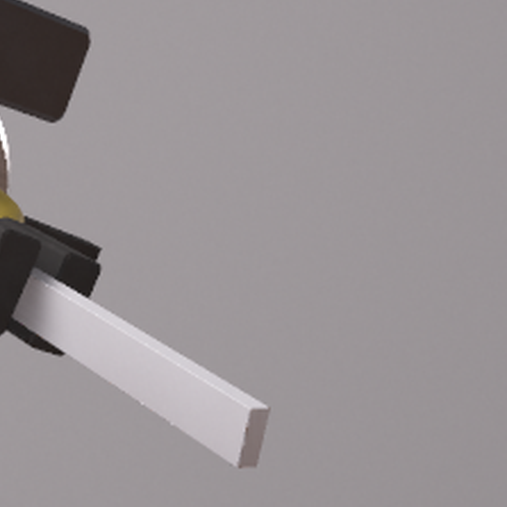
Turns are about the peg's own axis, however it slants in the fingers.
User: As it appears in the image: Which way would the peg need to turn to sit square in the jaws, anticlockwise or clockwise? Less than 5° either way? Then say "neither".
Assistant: Clockwise
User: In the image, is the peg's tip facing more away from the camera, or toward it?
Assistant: Toward
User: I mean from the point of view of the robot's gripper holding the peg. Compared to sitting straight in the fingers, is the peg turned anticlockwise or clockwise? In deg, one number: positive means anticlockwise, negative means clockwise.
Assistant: -15
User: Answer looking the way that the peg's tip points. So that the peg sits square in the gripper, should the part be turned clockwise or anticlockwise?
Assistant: Anticlockwise
